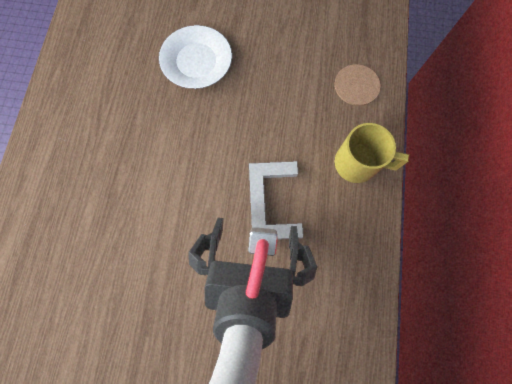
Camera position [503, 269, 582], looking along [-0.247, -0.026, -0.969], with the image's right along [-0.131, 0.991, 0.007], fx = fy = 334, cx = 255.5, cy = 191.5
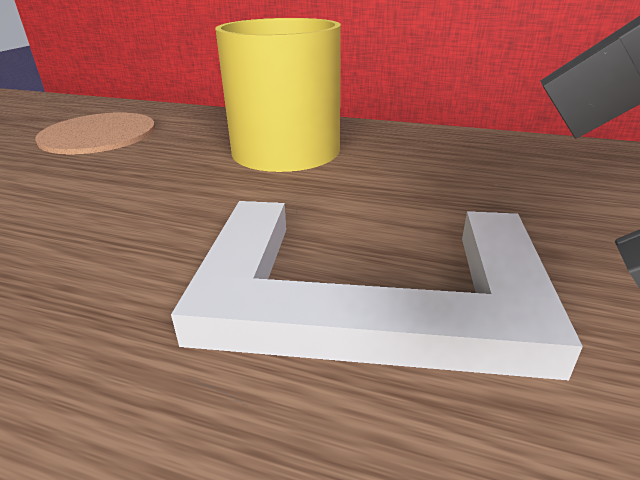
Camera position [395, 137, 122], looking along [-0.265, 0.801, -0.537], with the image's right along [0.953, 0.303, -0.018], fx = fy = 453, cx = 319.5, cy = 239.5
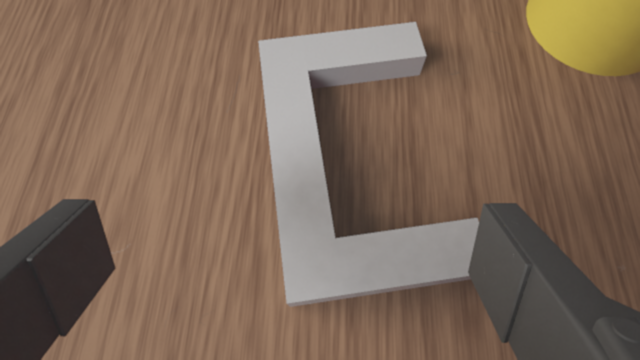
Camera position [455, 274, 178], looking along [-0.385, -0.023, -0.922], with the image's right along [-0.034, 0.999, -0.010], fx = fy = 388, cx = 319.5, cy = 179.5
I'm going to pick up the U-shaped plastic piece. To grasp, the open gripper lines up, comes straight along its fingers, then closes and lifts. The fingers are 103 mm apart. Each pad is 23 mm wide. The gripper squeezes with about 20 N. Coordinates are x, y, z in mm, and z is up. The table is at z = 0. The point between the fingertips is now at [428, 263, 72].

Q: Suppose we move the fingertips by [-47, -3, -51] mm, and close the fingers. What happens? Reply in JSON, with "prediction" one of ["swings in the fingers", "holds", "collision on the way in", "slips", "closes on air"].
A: {"prediction": "holds"}
